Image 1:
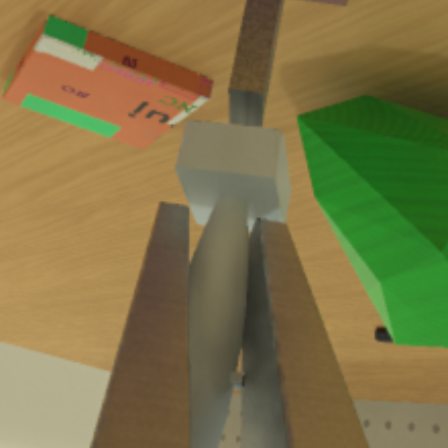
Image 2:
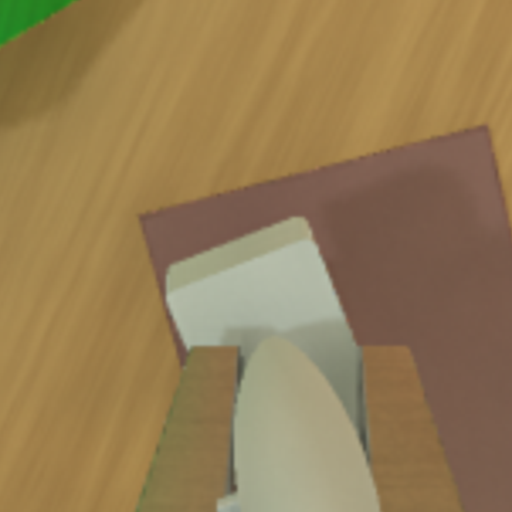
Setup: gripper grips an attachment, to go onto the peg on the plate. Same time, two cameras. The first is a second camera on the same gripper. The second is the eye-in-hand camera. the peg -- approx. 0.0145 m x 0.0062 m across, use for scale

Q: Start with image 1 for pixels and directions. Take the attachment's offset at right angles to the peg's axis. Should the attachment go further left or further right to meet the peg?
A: left
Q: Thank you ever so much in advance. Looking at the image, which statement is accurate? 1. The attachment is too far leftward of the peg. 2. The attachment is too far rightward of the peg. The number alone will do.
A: 2
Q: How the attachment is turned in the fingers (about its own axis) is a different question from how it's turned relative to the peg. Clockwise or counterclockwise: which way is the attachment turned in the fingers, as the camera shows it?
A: counterclockwise
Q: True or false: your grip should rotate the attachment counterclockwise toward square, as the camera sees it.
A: False
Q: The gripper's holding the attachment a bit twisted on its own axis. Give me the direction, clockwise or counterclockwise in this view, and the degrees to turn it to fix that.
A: Clockwise, 21°
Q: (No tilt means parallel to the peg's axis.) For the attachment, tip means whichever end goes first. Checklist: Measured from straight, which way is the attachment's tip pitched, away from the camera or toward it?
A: The tip is pitched 4° away from the camera.
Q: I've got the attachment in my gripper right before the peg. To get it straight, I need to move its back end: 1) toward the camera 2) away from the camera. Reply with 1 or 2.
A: 2
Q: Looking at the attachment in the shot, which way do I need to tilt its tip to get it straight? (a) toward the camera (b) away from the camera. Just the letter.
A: a
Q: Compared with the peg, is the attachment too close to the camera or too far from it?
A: Too far
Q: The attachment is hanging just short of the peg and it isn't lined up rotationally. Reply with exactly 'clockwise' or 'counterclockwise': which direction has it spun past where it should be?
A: counterclockwise
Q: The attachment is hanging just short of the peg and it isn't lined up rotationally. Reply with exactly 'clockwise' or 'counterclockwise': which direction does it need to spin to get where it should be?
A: clockwise
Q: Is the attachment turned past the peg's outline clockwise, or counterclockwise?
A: counterclockwise
